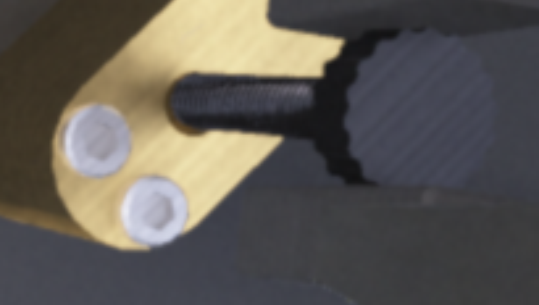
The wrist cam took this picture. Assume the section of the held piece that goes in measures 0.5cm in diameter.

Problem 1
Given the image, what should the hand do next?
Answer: It's lined up and straight, so guide it straight in.
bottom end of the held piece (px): (195, 100)
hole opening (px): (194, 104)
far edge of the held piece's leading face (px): (221, 102)
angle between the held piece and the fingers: 5.9°
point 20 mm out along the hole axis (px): (324, 113)
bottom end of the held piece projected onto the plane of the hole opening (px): (194, 100)
